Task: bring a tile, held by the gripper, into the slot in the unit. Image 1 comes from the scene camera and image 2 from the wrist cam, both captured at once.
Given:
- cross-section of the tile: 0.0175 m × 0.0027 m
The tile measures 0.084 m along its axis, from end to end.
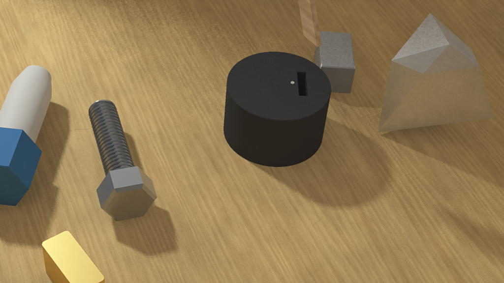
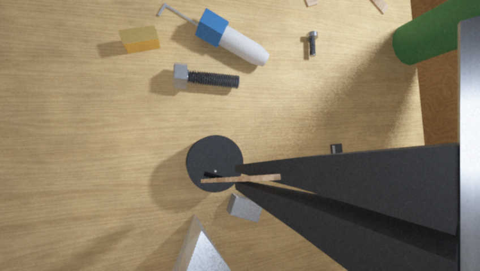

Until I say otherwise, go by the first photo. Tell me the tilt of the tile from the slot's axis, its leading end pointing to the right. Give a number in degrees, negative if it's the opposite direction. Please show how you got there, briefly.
Leading end at (312, 40)
20 mm back along its center line: (307, 4)
If it were straight, that would be at (317, 9)
The difference has a component of 11.1 px to the left
At about 2.0 px/mm, that's 11.1 / 2.0 = 5.6 mm
Its tail end leans asin(5.6 / 20) = 16° that way, so its leading end points to the right
So: 16

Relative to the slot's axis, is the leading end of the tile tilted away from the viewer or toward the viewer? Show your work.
Leading end at (312, 40)
20 mm back along its center line: (307, 4)
If it were straight, that would be at (317, 9)
The difference has a component of 4.7 px away from the viewer
At about 1.18 px/mm, that's 4.7 / 1.18 = 4.0 mm
Its tail end leans asin(4.0 / 20) = 12° that way, so its leading end points toward the viewer
So: Toward

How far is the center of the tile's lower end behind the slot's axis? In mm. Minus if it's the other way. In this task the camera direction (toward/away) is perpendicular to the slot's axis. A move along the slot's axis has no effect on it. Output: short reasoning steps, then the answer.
Leading end at (312, 40), slot at (302, 83)
Gap along the axis ≈ 36.5 mm
Pushed straight in, it lands at (304, 93)
Its miss has a component of 9.6 px toward the viewer
Scale that way ≈ 1.2 px/mm
Offset = 9.6 / 1.2 = 8.0 mm
So: -8.0

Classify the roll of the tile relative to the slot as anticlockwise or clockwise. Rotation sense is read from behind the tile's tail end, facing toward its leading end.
Anticlockwise

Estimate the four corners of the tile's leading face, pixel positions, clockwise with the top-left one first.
(303, 35), (308, 34), (321, 45), (316, 47)

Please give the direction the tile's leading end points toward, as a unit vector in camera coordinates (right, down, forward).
[0.17, 0.84, 0.51]

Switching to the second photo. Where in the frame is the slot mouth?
(213, 176)

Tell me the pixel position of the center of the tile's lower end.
(210, 180)

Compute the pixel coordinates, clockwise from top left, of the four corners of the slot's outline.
(204, 171), (223, 176), (222, 181), (203, 176)

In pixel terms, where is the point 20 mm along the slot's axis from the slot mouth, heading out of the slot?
(216, 179)

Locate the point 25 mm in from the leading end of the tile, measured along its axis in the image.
(226, 179)

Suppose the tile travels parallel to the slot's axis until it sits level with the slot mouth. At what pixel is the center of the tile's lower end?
(205, 174)

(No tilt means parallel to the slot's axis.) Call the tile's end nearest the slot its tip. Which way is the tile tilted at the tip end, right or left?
Left

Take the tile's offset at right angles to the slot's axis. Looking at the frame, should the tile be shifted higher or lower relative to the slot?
Lower

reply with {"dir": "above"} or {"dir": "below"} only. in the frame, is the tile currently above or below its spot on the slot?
{"dir": "above"}
